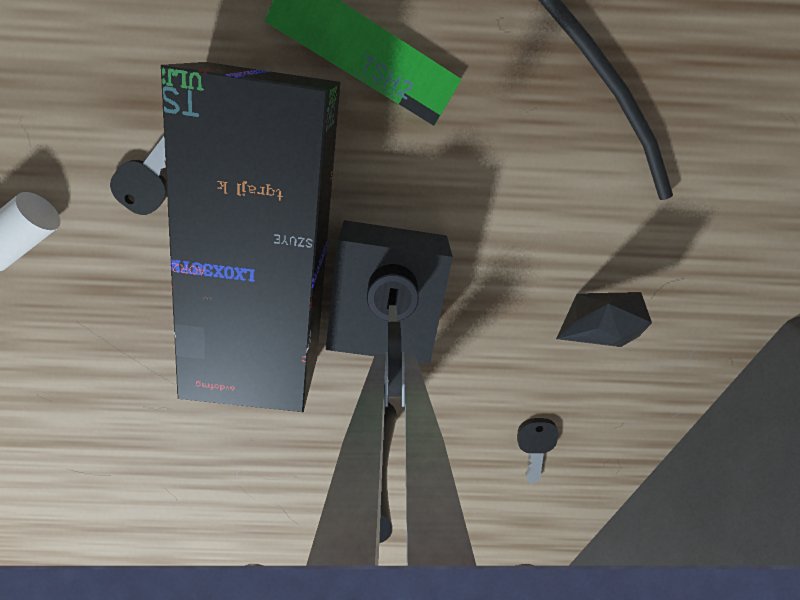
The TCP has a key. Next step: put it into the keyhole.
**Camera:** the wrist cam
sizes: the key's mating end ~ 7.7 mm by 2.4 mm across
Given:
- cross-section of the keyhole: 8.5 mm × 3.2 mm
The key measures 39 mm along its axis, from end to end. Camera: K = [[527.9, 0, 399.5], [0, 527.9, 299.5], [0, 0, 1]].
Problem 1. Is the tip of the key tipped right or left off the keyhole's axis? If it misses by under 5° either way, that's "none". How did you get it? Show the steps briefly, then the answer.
Tip at (392, 312)
30 mm back along its center line: (394, 359)
If it were straight, that would be at (391, 361)
The difference has a component of 2.6 px right
At about 3.64 px/mm, that's 2.6 / 3.64 = 0.7 mm
Its tail end leans asin(0.7 / 30) = 1° that way, so its tip points left
So: none
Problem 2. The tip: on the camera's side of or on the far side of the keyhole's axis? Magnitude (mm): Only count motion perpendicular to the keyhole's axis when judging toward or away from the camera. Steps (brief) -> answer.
Tip at (392, 312), keyhole at (392, 298)
Gap along the axis ≈ 18.4 mm
Pushed straight in, it lands at (392, 289)
Its miss has a component of 9.9 px towards the camera
Scale that way ≈ 2.53 px/mm
Offset = 9.9 / 2.53 = 3.9 mm
So: camera's side, 3.9 mm
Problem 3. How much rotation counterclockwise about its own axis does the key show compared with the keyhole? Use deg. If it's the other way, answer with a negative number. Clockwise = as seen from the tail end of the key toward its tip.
9
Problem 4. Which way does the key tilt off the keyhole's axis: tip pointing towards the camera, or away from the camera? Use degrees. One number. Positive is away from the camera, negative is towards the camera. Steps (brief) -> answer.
Tip at (392, 312)
30 mm back along its center line: (394, 359)
If it were straight, that would be at (391, 361)
The difference has a component of 2.0 px towards the camera
At about 3.11 px/mm, that's 2.0 / 3.11 = 0.6 mm
Its tail end leans asin(0.6 / 30) = 1° that way, so its tip points away from the camera
So: 1
